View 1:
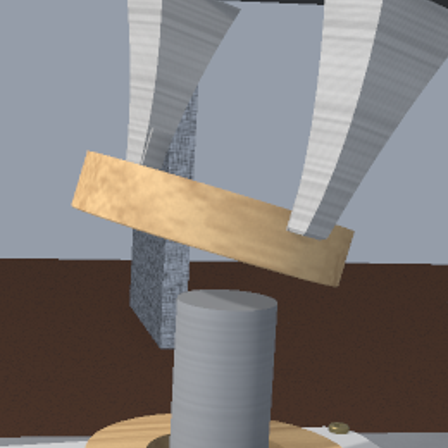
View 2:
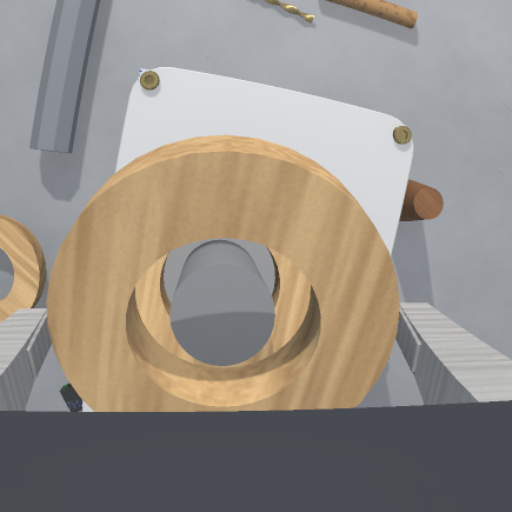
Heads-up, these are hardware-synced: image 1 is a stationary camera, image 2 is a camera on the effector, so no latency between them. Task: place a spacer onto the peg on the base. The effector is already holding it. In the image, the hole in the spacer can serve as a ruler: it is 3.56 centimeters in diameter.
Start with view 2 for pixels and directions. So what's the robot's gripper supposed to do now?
Tilt the spacer's tail end 16 deg up in the image, pivoting on its leading end. Move the spacer 7.6 mm down in the image. Then slide it straight on.
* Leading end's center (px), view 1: [203, 246]
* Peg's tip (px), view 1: [227, 299]
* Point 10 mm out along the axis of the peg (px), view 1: [229, 258]
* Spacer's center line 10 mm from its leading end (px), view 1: [216, 205]
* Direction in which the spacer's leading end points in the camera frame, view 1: [-0.29, 0.96, 0.02]
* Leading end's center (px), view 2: [222, 295]
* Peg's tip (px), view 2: [222, 316]
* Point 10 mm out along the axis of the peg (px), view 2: [223, 327]
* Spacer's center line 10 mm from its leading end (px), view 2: [223, 320]
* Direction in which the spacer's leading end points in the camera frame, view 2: [-0.01, -0.52, 0.85]
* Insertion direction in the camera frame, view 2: [-0.03, -0.27, 0.96]
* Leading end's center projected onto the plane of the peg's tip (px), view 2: [221, 283]
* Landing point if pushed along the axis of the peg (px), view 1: [200, 302]

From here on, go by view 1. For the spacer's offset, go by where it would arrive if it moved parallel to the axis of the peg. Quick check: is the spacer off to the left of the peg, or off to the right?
It's off to the left.

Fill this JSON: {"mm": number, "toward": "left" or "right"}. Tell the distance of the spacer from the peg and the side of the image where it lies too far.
{"mm": 6.3, "toward": "left"}

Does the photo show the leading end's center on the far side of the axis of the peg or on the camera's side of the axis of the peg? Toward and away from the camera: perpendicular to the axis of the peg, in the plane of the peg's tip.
Camera's side

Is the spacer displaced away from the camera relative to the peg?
No

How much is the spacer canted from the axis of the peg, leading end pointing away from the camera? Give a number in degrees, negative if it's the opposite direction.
-8

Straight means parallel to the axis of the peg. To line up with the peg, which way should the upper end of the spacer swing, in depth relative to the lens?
Toward the lens
